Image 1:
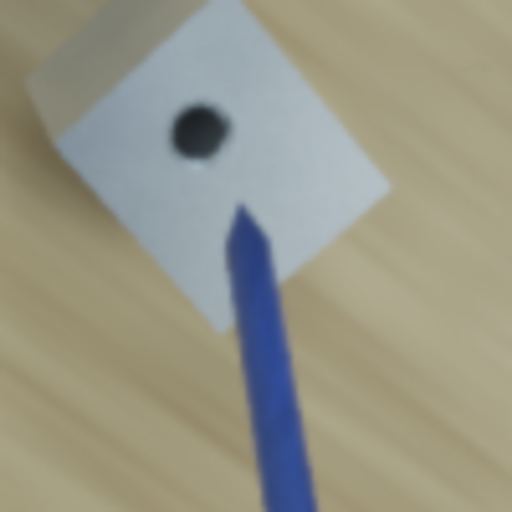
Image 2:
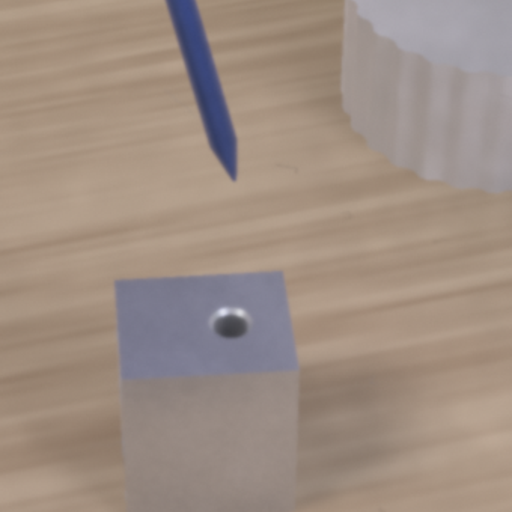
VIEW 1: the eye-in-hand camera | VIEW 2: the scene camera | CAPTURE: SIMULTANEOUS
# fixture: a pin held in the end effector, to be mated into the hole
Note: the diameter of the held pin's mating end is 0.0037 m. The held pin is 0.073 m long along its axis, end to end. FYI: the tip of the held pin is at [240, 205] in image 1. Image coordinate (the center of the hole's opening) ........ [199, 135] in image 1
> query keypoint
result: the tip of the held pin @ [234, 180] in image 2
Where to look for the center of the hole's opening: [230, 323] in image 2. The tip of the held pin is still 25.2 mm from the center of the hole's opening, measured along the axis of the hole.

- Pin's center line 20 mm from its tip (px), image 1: [267, 367]
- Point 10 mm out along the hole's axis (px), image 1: [218, 160]
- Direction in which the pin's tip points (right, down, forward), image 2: [0.29, 0.89, 0.35]
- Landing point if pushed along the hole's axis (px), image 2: [234, 319]
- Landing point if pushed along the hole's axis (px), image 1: [189, 136]
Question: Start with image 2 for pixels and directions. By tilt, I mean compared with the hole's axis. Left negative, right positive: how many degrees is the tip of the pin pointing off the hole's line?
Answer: 15.5°
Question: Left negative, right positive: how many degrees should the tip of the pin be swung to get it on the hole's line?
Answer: -15.5°
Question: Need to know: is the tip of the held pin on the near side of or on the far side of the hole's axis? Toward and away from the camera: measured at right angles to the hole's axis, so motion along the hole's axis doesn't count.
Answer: Far side
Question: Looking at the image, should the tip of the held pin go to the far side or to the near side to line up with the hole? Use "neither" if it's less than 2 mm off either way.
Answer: neither
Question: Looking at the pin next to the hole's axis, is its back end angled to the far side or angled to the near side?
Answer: Far side
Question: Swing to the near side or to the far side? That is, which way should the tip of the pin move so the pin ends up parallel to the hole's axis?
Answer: Far side
